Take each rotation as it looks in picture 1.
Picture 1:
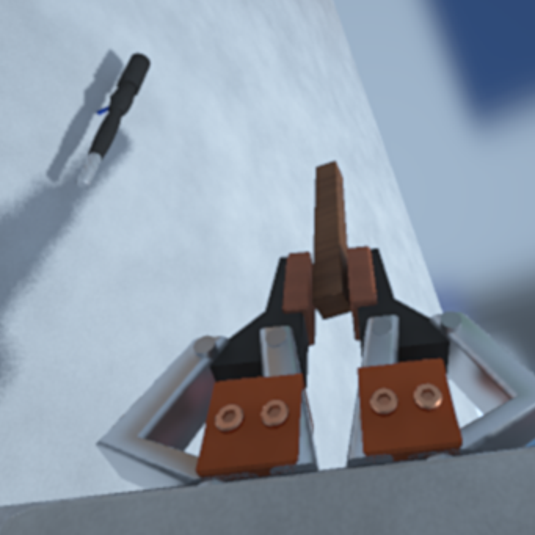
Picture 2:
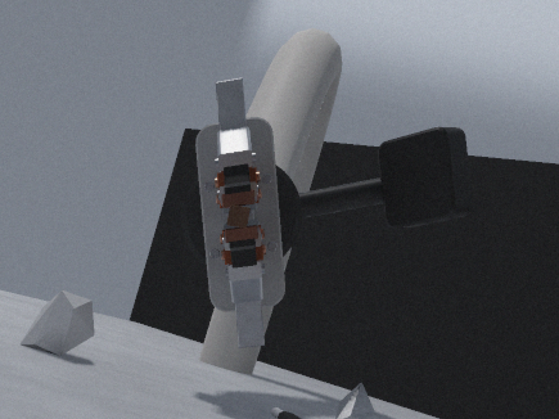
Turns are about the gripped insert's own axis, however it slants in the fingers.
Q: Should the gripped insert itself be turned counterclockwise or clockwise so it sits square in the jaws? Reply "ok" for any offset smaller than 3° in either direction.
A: clockwise
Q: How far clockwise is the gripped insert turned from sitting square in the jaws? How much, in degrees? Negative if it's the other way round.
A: -16
